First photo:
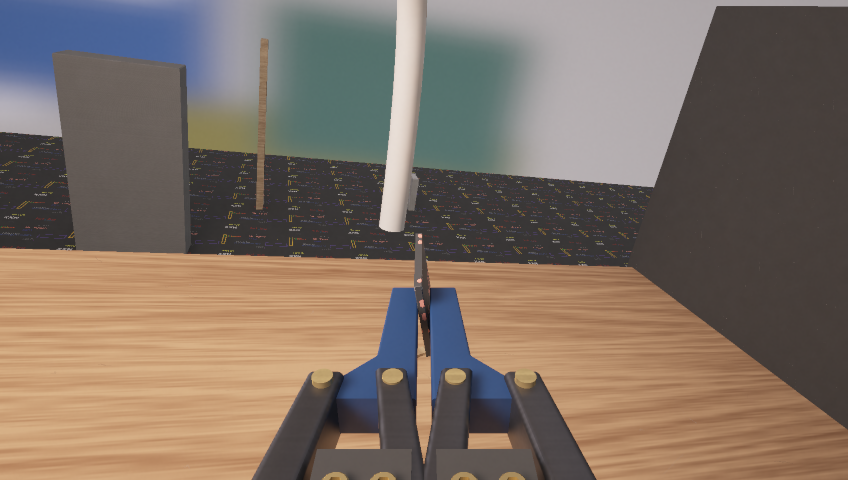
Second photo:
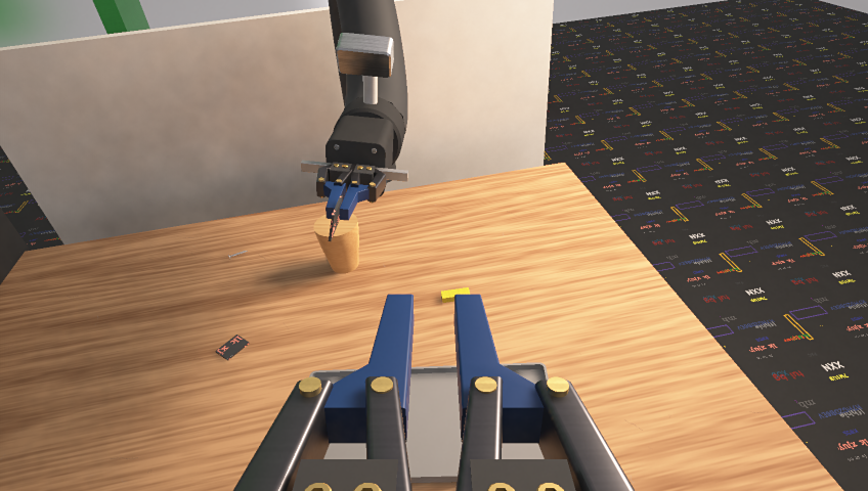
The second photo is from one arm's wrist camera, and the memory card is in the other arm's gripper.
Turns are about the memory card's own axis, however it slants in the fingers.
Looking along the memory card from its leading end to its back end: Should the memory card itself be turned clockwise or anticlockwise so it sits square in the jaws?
anticlockwise
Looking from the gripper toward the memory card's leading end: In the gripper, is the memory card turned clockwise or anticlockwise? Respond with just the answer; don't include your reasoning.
anticlockwise
